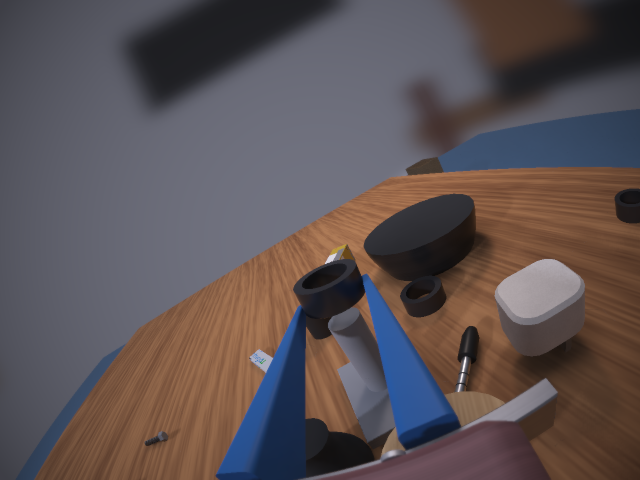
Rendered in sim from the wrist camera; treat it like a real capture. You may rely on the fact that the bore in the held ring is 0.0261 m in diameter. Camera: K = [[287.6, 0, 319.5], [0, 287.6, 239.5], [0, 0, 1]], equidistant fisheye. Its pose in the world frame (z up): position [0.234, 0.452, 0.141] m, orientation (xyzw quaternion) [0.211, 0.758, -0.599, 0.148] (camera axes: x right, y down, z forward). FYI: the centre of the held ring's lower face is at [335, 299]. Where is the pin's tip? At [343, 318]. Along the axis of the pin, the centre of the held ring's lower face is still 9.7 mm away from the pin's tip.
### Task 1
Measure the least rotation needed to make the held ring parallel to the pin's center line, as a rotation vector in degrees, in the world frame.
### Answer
[-1, 5, 0]
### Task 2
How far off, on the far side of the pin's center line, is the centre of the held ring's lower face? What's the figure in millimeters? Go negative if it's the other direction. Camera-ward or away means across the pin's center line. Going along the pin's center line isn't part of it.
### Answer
6
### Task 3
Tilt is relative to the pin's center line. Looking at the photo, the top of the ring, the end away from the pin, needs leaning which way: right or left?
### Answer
left
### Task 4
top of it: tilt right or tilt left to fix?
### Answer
left
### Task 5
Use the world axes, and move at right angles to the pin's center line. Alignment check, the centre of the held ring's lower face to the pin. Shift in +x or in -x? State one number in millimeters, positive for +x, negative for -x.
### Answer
1
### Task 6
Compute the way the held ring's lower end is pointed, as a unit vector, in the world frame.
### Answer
[0.09, 0.01, -1.00]
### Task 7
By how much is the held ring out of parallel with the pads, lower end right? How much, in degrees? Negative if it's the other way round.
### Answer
-5
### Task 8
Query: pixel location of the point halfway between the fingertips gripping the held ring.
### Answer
[333, 292]
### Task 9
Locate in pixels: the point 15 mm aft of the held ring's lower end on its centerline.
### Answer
[324, 275]
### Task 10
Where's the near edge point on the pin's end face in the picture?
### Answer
[348, 326]
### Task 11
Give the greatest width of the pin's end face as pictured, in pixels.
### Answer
35 px
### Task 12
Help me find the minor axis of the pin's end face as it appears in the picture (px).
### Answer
17 px
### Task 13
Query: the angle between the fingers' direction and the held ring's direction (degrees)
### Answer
92°
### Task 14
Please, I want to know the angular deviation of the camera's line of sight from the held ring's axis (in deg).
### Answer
65°
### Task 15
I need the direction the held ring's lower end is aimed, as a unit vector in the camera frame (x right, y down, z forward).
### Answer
[0.40, 0.89, 0.22]
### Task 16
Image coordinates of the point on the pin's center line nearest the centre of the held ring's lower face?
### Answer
[335, 305]
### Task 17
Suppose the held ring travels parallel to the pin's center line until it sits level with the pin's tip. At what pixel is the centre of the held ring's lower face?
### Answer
[343, 312]
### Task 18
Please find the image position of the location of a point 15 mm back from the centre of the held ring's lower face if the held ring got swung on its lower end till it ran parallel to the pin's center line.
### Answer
[322, 277]
